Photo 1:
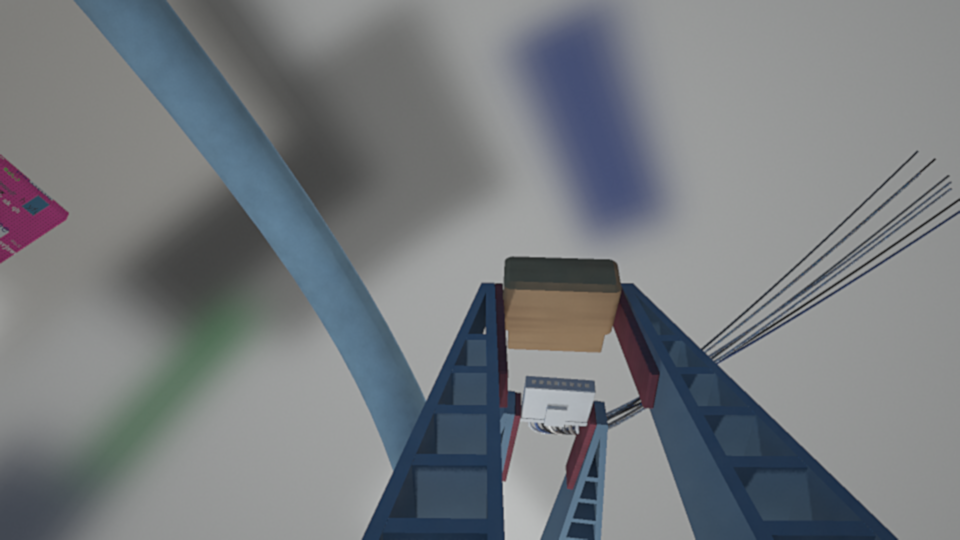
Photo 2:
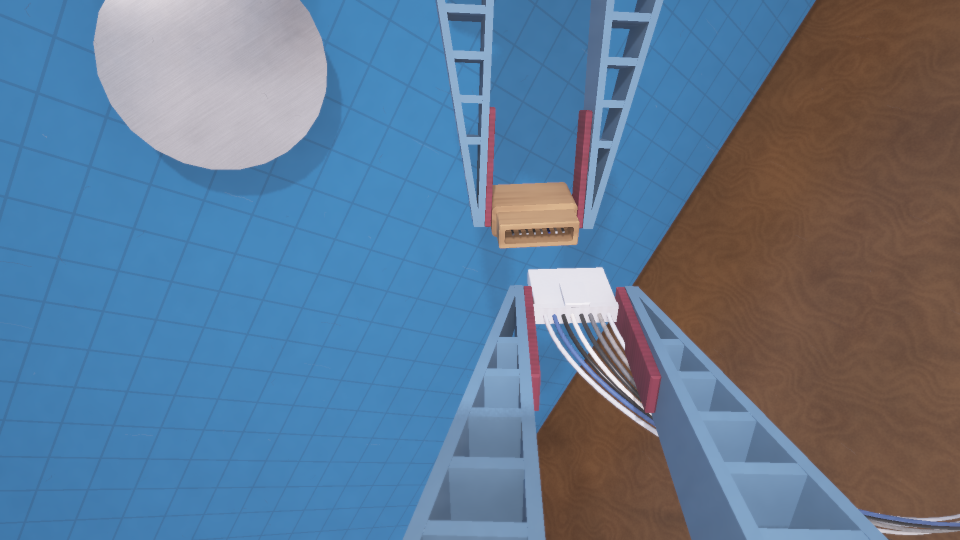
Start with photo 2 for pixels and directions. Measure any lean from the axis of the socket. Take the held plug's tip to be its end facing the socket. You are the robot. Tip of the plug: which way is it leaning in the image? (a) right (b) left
a
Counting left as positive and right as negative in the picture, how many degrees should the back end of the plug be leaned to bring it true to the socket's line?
-2°
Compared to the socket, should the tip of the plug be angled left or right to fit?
Left.
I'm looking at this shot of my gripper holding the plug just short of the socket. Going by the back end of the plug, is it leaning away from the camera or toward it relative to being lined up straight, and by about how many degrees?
Toward the camera, 2°
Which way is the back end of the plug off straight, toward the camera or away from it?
Toward the camera, by 2°.
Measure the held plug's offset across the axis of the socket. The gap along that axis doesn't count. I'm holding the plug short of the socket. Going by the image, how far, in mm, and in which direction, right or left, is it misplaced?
4 mm, right
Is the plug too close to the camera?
No.
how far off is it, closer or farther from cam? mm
farther, 1 mm
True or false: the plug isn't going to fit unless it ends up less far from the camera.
True
